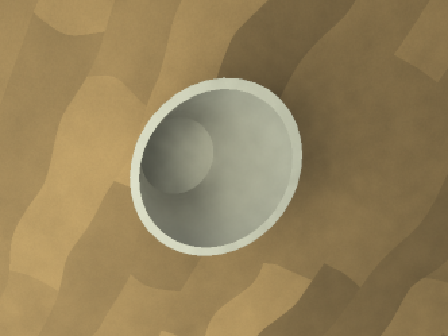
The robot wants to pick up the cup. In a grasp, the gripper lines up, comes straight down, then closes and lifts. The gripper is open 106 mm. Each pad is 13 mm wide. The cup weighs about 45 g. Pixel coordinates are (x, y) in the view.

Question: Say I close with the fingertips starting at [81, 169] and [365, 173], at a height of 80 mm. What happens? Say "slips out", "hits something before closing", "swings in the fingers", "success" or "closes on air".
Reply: closes on air
